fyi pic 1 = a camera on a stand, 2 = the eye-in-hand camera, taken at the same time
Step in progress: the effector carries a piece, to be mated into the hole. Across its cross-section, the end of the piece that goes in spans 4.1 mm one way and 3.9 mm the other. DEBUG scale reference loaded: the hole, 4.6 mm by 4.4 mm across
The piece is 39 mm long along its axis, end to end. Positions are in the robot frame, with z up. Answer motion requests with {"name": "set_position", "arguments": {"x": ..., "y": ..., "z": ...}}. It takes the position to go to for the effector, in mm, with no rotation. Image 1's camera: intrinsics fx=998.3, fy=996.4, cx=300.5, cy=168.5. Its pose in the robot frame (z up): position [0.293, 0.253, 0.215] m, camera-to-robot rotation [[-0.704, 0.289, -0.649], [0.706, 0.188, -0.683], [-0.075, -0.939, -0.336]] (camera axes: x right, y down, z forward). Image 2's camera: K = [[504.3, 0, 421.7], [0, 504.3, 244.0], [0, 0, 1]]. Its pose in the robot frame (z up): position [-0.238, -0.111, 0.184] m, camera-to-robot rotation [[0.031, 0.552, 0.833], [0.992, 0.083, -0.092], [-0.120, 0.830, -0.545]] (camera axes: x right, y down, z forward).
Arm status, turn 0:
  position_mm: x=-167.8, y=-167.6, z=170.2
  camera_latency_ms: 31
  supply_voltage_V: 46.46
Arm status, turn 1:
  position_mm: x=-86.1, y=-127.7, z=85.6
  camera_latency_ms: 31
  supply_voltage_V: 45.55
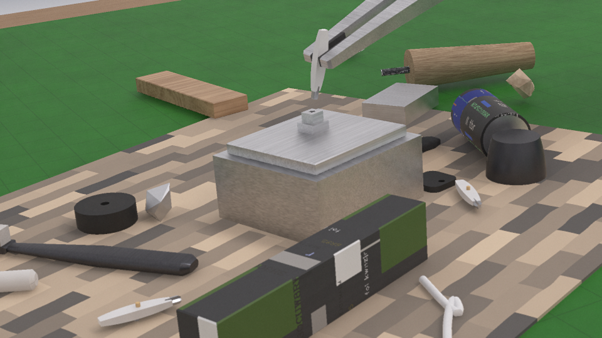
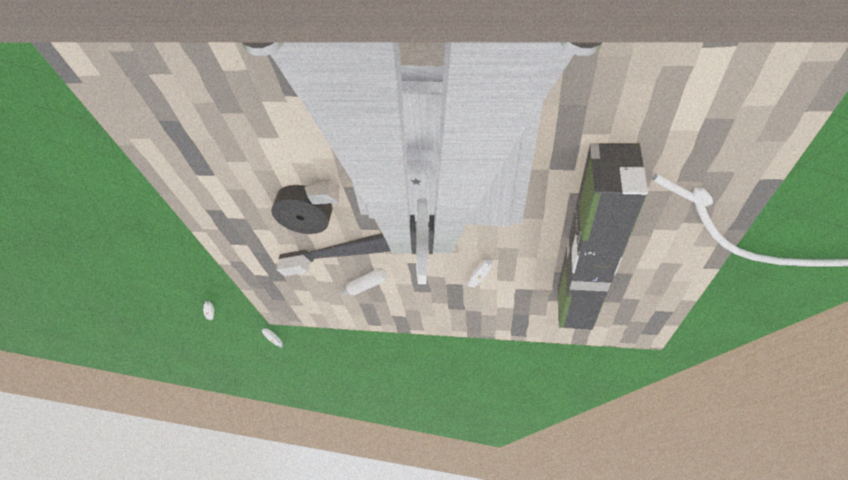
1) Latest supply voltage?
45.55 V

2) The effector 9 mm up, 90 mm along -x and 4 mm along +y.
{"name": "set_position", "arguments": {"x": -176.1, "y": -123.7, "z": 94.6}}
